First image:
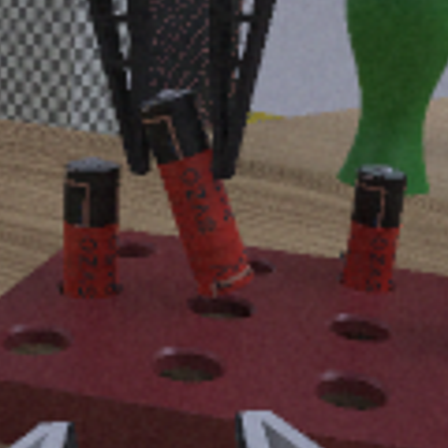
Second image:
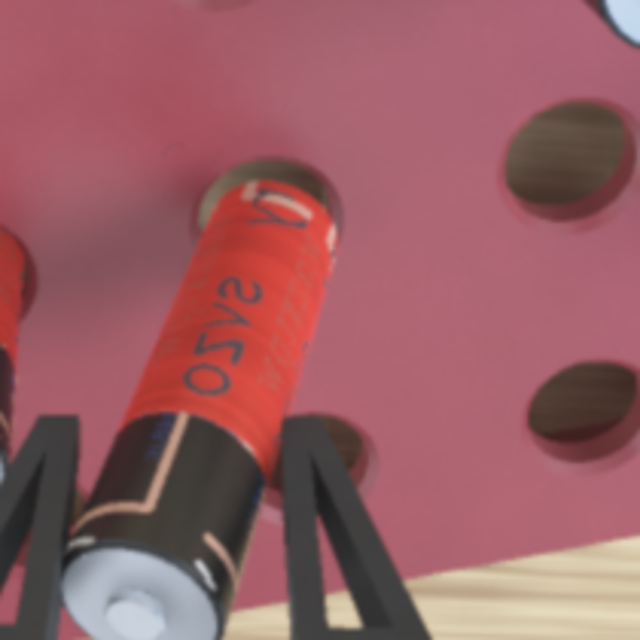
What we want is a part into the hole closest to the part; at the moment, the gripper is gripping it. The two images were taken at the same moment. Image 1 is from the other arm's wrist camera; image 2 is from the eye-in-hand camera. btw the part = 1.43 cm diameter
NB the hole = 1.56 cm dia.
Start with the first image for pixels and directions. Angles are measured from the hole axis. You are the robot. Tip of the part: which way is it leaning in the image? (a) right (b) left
a
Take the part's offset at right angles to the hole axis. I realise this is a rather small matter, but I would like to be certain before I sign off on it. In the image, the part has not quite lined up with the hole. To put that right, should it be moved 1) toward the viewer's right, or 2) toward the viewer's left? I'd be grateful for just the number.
2
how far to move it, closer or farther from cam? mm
closer, 1.8 mm
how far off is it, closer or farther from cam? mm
farther, 1.8 mm
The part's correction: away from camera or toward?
Toward the camera.
